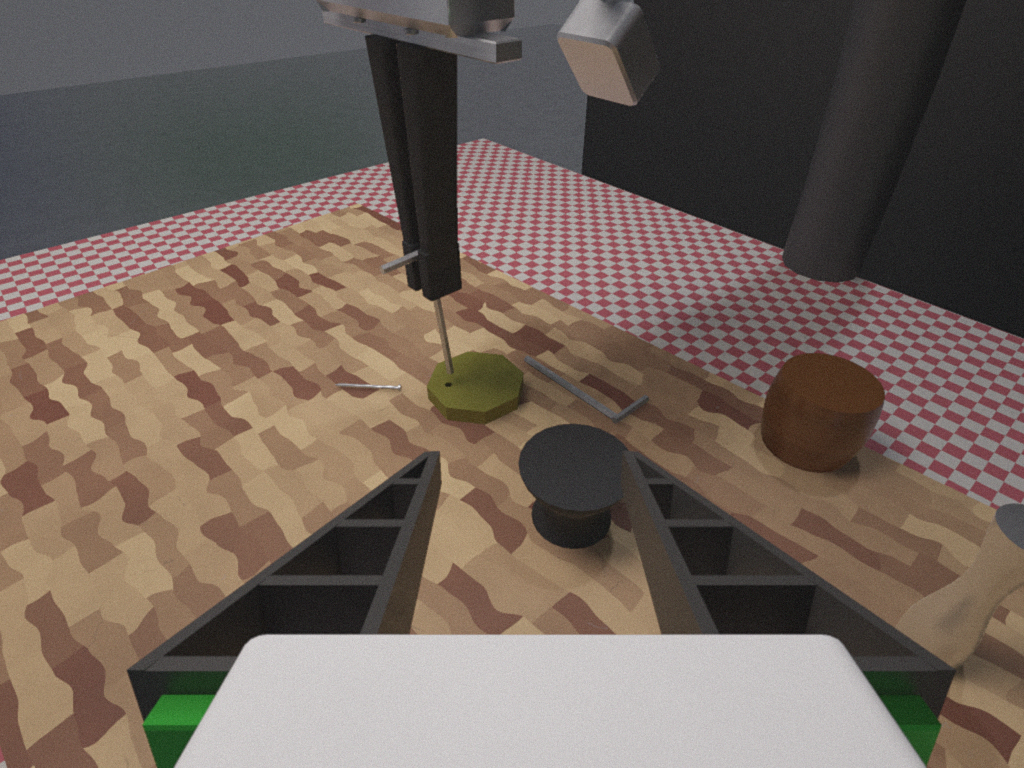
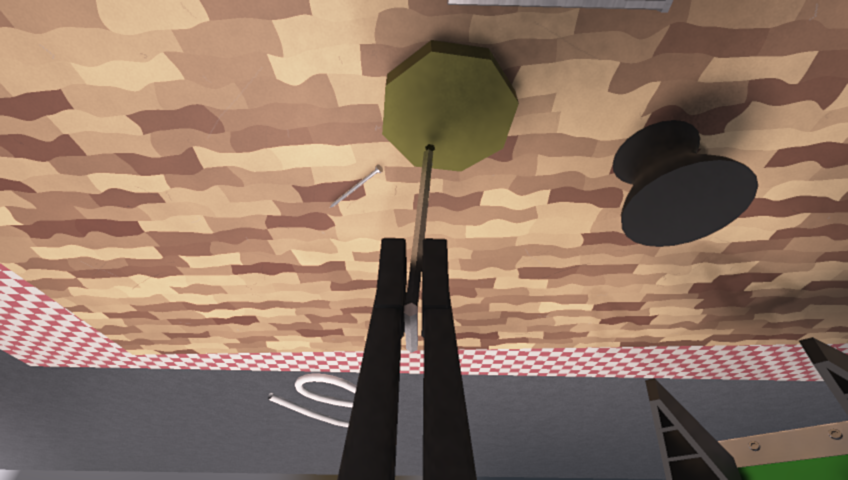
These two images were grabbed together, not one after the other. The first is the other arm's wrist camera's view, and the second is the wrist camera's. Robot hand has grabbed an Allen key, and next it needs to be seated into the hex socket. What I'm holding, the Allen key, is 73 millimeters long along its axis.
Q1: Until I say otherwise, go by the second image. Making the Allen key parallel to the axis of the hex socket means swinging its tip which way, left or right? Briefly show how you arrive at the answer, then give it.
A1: Tip at (428, 153)
50 mm back along its center line: (417, 254)
If it were straight, that would be at (428, 251)
The difference has a component of 11.3 px left
At about 3.1 px/mm, that's 11.3 / 3.1 = 3.6 mm
Its tail end leans asin(3.6 / 50) = 4° that way, so its tip points right
So: left
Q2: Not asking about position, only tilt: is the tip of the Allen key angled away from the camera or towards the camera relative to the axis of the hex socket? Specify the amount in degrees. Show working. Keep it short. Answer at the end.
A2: Tip at (428, 153)
50 mm back along its center line: (417, 254)
If it were straight, that would be at (428, 251)
The difference has a component of 4.2 px away from the camera
At about 1.92 px/mm, that's 4.2 / 1.92 = 2.2 mm
Its tail end leans asin(2.2 / 50) = 3° that way, so its tip points towards the camera
So: 3 deg towards
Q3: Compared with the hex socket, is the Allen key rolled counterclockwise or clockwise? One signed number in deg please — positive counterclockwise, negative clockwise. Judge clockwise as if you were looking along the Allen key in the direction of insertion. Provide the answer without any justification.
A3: -15
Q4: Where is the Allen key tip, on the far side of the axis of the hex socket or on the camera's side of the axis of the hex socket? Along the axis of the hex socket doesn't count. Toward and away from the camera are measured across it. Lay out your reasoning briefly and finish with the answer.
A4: The second image: tip at (428, 153), hex socket at (430, 148)
The first image: tip at (450, 372), hex socket at (448, 384)
Let g be the gap along the axis, d the offset away from the second image's camera, and s the offset to the right in the second image
s ≈ -0.6 mm
In the second image it looks 2.0 mm out along the axis: 0.6 g + 0.8 d = 2.0
In the first image it looks 6.5 mm out along the axis: 0.77 g - 0.36 d - 0.52 s = 6.5
Solving: g = 6.8 mm, d = -2.6 mm
So: camera's side
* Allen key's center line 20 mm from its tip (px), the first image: (444, 341)
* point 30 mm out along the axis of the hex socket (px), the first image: (444, 339)
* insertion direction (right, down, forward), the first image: [-0.01, 0.77, 0.64]
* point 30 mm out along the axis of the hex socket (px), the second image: (430, 198)
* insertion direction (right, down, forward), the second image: [0.01, -0.77, 0.64]
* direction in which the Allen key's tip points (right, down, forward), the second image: [0.08, -0.79, 0.61]
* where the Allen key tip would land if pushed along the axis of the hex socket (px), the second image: (428, 143)
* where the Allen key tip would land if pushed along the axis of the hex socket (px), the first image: (451, 382)
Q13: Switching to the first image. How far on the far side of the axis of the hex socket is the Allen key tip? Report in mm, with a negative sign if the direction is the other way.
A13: 2.0
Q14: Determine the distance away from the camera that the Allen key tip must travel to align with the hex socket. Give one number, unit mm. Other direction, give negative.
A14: -2.0
